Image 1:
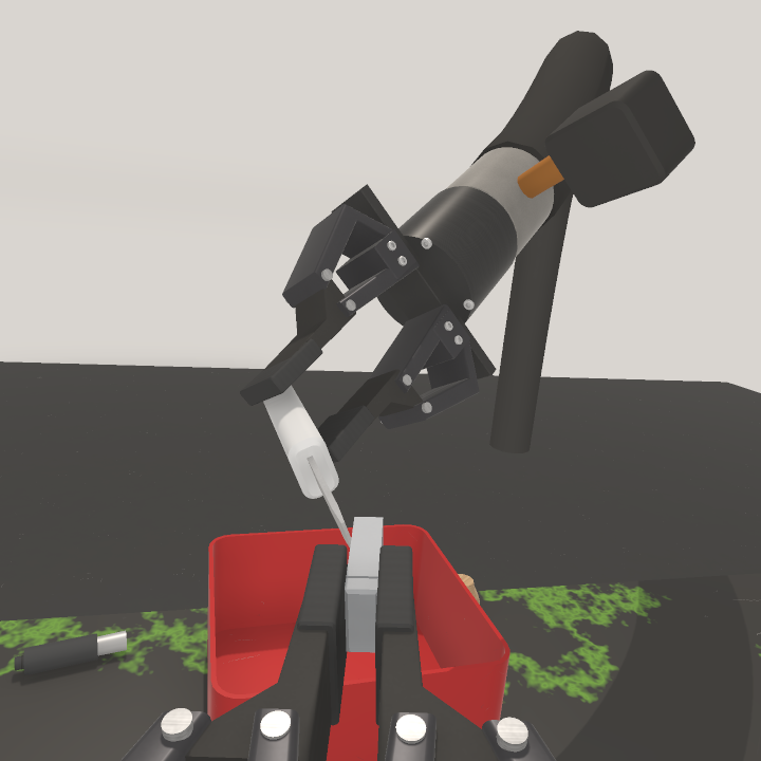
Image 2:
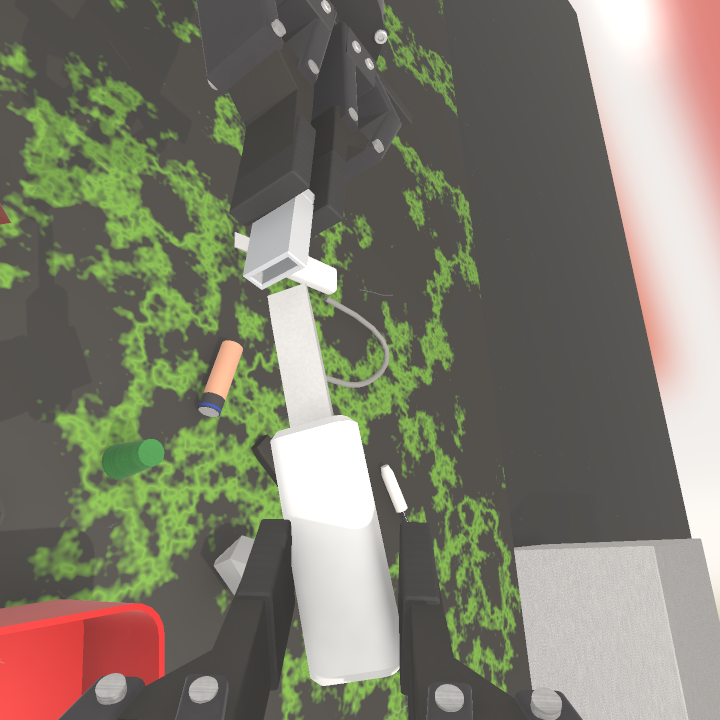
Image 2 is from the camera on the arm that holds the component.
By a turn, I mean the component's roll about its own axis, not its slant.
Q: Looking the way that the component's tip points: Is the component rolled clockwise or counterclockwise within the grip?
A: Counterclockwise

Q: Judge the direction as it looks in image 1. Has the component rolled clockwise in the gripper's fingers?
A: Yes
